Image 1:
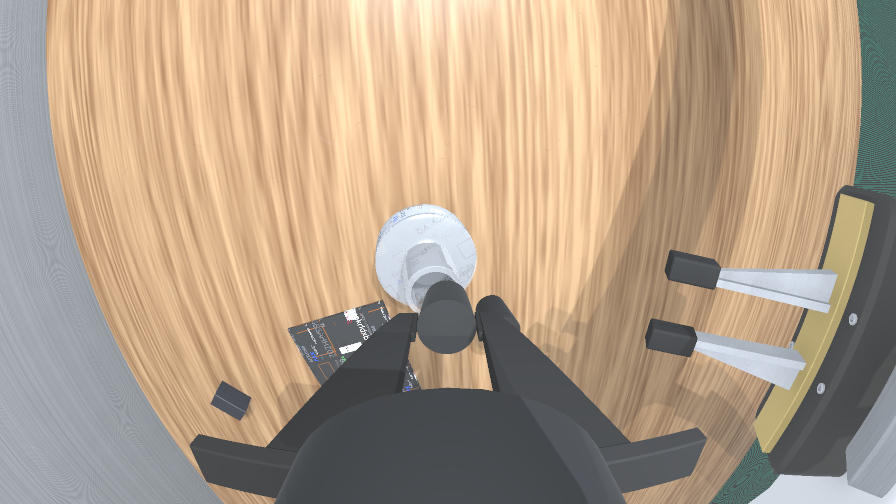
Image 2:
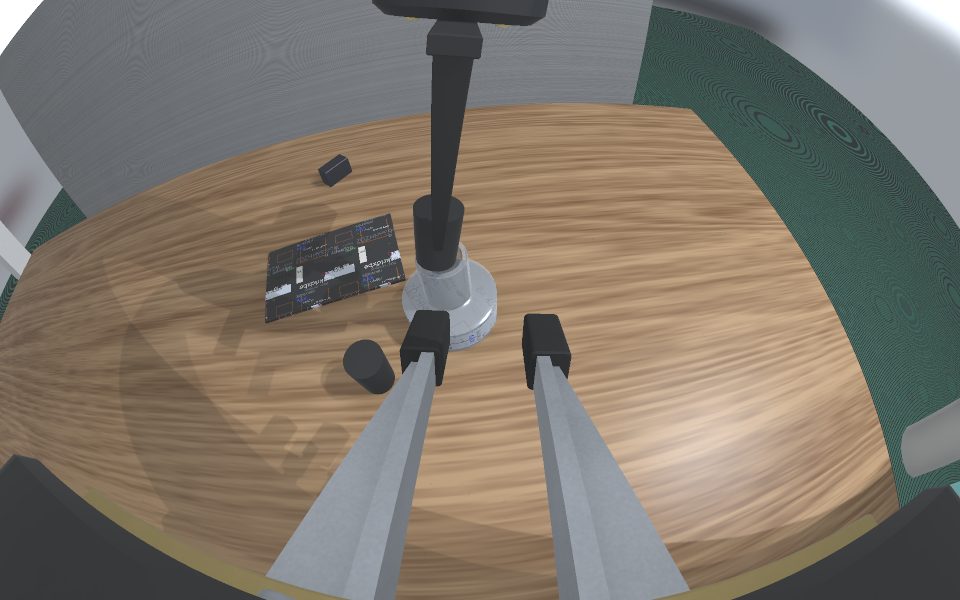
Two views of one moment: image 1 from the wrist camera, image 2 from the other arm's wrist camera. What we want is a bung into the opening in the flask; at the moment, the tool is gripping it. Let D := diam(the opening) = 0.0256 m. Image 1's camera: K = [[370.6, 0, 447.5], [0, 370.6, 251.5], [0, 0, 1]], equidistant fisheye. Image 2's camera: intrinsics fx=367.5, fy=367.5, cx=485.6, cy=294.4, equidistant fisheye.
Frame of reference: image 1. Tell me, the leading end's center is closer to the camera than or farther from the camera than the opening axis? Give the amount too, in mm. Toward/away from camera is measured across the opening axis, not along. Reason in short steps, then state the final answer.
Image 1: leading end at (446, 301), opening at (434, 293)
Image 2: leading end at (436, 257), opening at (441, 256)
Let g be the gap along the axis, d the offset away from image 1's camera, and s the offset to the right in image 1
s ≈ 5.0 mm
In image 1 it looks 5.8 mm out along the axis: 0.49 g + 0.87 d - 0.02 s = 5.8
In image 2 it looks 0.1 mm out along the axis: 0.64 g - 0.04 d - 0.76 s = 0.1
Solving: g = 6.3 mm, d = 3.2 mm
Answer: 3.2 mm farther
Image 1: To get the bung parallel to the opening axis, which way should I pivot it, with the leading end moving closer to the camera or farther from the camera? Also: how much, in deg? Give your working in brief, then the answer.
Leading end at (446, 301)
30 mm back along its center line: (446, 323)
If it were straight, that would be at (456, 332)
The difference has a component of 10.5 px closer to the camera
At about 1.77 px/mm, that's 10.5 / 1.77 = 5.9 mm
Its rear end leans asin(5.9 / 30) = 11° that way, so its leading end points farther from the camera
Answer: 11° closer
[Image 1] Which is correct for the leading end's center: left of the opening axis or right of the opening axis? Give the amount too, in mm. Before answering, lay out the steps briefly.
Leading end at (446, 301), opening at (434, 293)
Gap along the axis ≈ 6.3 mm
Pushed straight in, it lands at (444, 295)
Its miss has a component of 9.1 px right
Scale that way ≈ 1.83 px/mm
Offset = 9.1 / 1.83 = 5.0 mm
Answer: 5.0 mm right
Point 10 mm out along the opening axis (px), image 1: (436, 302)
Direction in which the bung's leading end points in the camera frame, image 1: [-0.01, -0.21, 0.98]
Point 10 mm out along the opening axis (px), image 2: (438, 245)
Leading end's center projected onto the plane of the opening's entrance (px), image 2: (437, 264)
